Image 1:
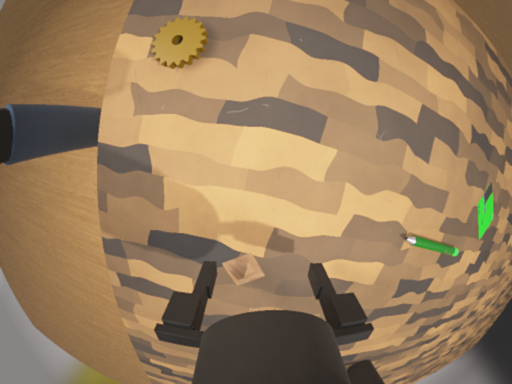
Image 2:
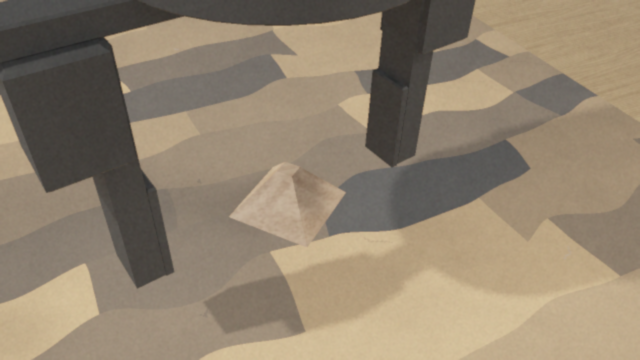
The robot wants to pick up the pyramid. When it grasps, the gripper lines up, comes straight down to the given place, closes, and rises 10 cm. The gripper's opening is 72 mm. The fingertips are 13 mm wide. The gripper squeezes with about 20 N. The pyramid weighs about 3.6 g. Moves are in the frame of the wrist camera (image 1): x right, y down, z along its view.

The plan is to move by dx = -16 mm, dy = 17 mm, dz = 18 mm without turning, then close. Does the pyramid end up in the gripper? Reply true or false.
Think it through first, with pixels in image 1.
Open fingertips: (203, 276) and (284, 279)
Their height above the table: 13 mm
Way in: clear.
The fingers overlap it by 3 mm from their tips.
They meet a corner or a slope.
That's too steep for friction to hold.
Answer: false
